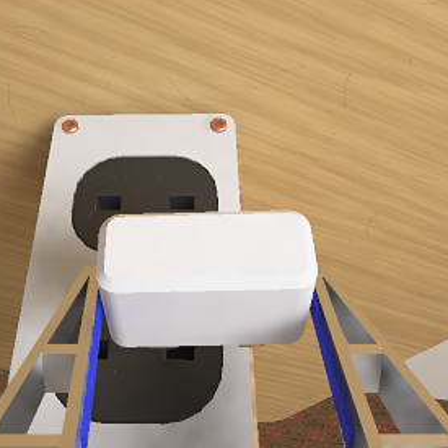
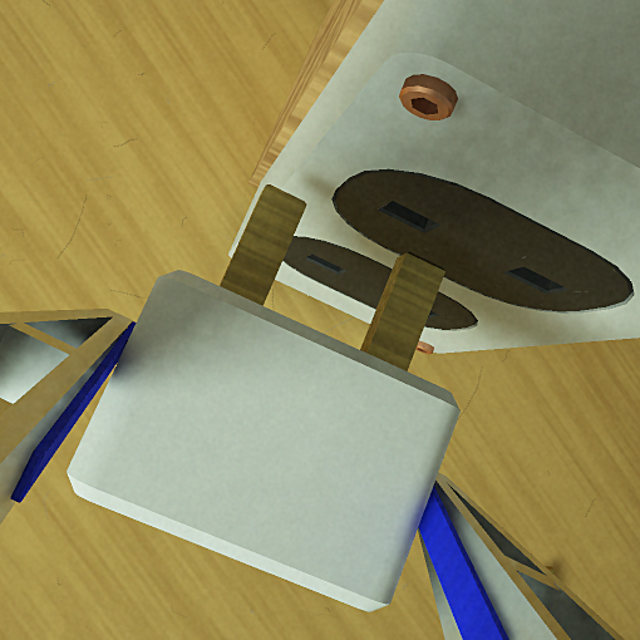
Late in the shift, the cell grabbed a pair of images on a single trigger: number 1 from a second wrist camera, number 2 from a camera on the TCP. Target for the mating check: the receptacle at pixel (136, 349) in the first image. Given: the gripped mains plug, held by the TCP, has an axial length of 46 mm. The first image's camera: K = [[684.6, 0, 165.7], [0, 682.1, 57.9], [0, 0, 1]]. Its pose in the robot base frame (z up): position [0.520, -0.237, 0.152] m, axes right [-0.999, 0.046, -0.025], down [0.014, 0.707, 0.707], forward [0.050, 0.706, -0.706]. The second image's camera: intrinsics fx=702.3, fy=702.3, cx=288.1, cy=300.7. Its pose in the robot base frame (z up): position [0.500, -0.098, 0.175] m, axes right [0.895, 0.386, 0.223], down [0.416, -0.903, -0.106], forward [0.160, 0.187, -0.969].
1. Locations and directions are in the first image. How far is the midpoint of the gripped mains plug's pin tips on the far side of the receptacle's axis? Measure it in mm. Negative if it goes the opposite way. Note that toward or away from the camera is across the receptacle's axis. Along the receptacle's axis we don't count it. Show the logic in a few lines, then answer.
The first image: tip at (206, 340), receptacle at (136, 349)
The second image: tip at (354, 228), receptacle at (473, 249)
Let g be the gap along the axis, d the offset away from the first image's camera, and s the offset to the right in the first image
s ≈ 17.6 mm
In the first image it looks -1.8 mm out along the axis: 0.38 g + 0.92 d - 0.11 s = -1.8
In the second image it looks 2.6 mm out along the axis: 0.94 g + 0.33 d - 0.09 s = 2.6
Solving: g = 5.1 mm, d = -2.0 mm
Answer: -2.0

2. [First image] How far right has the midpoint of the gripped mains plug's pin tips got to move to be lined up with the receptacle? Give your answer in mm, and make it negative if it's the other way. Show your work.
Tip at (206, 340), receptacle at (136, 349)
Gap along the axis ≈ 5.2 mm
Pushed straight in, it lands at (206, 349)
Its miss has a component of 69.2 px right
Scale that way ≈ 3.92 px/mm
Offset = 69.2 / 3.92 = 17.7 mm
Answer: -17.7

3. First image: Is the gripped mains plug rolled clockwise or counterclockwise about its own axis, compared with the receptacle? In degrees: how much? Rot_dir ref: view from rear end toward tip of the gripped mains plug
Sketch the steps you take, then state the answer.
Across its tip, its midline runs from (149, 341) to (263, 339)
Matched to the receptacle, that would run from (149, 340) to (263, 340)
So it's rolled about 2° counterclockwise
Answer: 2 degrees counterclockwise
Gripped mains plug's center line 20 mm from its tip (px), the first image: (205, 304)
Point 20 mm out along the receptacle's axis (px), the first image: (130, 314)
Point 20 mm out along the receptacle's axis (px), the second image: (426, 374)
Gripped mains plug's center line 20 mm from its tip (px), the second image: (300, 357)
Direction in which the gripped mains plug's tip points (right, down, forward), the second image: [0.39, -0.90, 0.19]
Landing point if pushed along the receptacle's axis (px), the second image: (367, 197)

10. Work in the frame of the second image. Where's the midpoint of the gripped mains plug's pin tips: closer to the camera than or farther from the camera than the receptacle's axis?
Closer

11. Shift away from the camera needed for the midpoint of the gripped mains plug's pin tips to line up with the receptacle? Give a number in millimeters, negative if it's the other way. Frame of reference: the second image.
5.1
